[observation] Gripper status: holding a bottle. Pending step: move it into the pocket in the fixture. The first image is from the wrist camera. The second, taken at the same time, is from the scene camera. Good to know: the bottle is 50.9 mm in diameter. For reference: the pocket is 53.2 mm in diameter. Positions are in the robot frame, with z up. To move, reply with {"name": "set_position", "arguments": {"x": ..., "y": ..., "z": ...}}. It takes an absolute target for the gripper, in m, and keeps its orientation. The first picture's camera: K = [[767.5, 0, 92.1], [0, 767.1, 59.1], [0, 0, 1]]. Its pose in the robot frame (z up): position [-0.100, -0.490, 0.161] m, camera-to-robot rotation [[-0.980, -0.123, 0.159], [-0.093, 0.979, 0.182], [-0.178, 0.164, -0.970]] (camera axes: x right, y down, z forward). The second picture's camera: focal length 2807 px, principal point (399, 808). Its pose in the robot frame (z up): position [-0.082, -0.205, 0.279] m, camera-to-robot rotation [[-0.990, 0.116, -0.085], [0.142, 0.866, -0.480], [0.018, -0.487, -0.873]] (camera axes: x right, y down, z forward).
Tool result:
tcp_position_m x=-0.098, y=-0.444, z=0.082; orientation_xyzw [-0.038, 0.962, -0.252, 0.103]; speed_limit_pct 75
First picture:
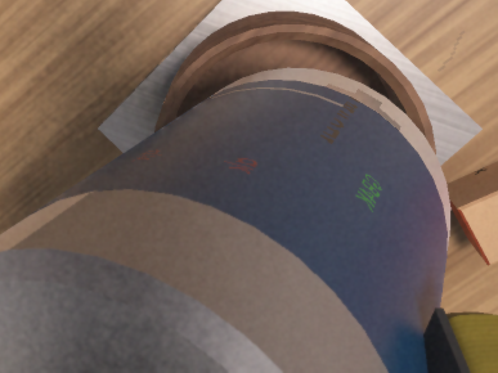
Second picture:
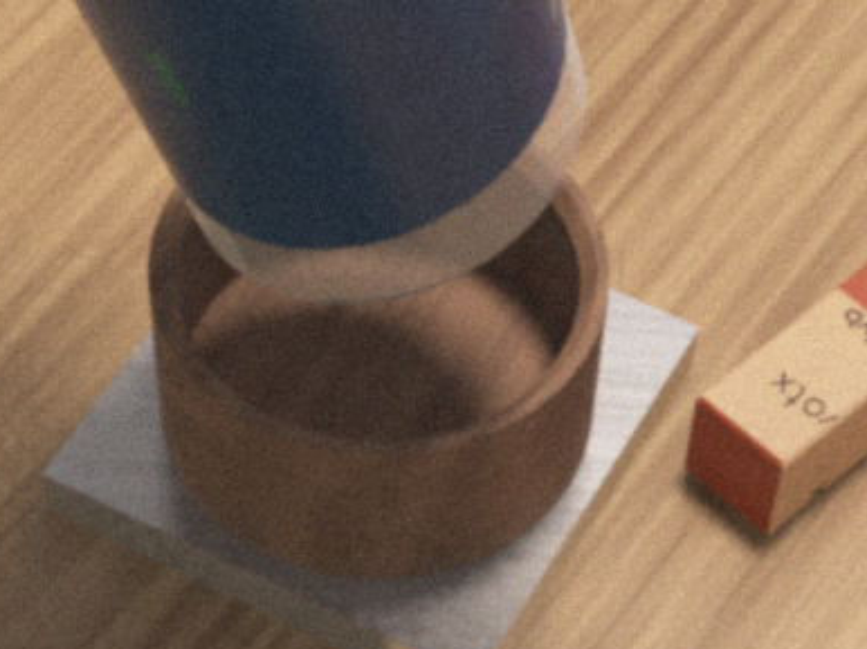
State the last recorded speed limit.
75%

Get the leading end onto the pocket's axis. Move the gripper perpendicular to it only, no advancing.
{"name": "set_position", "arguments": {"x": -0.097, "y": -0.444, "z": 0.082}}
